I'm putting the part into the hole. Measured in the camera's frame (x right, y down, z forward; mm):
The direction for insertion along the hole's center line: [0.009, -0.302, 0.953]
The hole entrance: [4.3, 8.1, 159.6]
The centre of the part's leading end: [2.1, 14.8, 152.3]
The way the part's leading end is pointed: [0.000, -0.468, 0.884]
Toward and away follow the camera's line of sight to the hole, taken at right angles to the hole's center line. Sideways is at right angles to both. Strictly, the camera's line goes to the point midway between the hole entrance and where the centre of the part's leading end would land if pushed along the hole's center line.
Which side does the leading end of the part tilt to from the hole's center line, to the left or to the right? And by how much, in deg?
0°

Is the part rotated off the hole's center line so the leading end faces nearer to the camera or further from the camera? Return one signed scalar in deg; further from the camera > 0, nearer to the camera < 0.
-10

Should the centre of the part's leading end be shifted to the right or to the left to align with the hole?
Right

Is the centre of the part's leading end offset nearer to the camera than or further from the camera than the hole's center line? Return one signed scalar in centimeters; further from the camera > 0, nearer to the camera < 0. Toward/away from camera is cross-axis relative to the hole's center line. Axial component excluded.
+0.41
